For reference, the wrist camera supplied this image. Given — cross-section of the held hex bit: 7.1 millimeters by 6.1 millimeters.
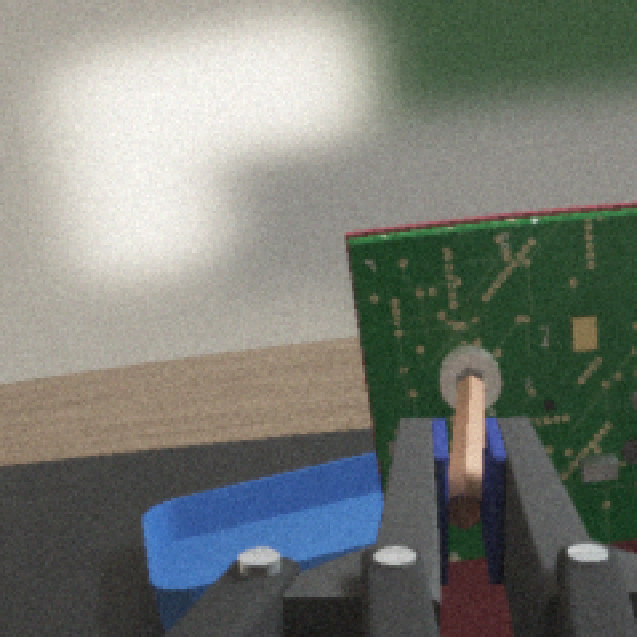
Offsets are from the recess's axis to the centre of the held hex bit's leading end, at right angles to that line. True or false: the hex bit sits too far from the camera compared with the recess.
False

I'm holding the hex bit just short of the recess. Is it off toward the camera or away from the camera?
It's off toward the camera.

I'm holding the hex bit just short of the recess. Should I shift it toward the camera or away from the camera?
I should shift it away from the camera.

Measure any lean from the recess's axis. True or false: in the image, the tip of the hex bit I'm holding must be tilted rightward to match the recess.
False
